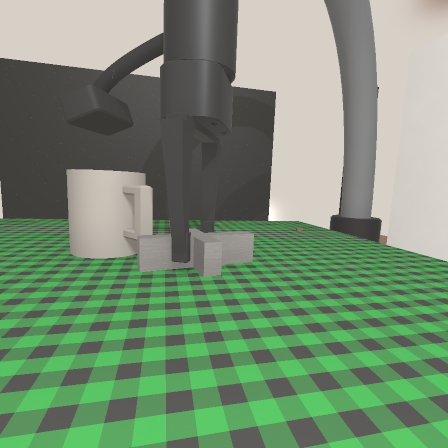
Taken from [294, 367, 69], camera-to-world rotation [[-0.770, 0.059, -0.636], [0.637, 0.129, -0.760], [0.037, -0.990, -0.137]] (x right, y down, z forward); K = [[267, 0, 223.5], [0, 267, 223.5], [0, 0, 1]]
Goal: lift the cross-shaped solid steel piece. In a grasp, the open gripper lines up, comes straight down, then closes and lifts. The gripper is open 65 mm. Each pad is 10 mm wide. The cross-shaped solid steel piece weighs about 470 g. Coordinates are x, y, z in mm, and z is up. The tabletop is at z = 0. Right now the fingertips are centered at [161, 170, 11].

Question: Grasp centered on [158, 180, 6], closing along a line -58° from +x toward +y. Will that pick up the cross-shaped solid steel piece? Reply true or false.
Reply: true
